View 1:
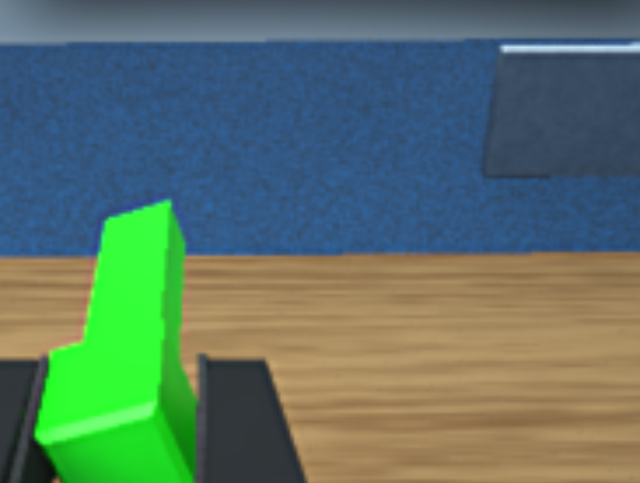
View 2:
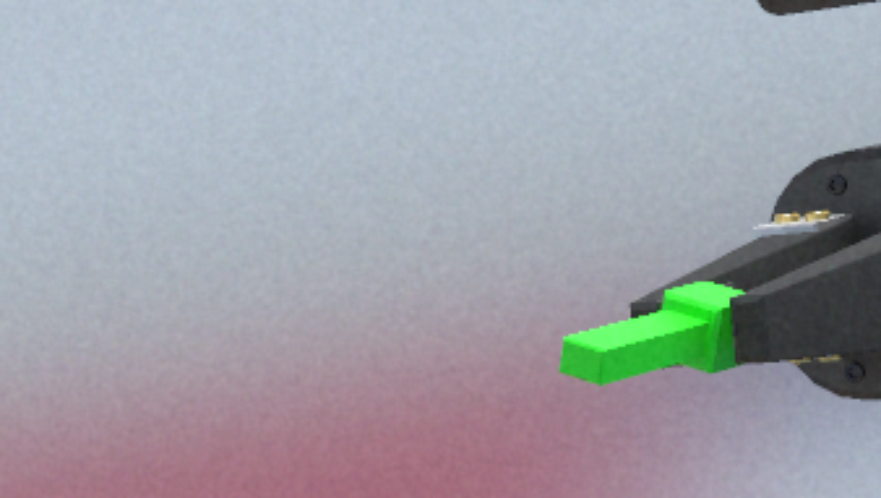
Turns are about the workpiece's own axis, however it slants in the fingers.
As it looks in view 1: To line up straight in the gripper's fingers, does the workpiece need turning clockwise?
Yes
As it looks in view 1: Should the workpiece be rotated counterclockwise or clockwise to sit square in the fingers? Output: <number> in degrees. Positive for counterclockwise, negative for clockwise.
-17.8
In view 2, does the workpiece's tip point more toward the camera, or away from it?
Toward
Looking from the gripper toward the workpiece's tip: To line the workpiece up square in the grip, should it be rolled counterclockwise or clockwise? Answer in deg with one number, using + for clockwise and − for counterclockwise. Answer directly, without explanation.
17.8
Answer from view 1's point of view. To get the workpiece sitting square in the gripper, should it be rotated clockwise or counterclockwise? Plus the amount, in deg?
Clockwise, 17.8°
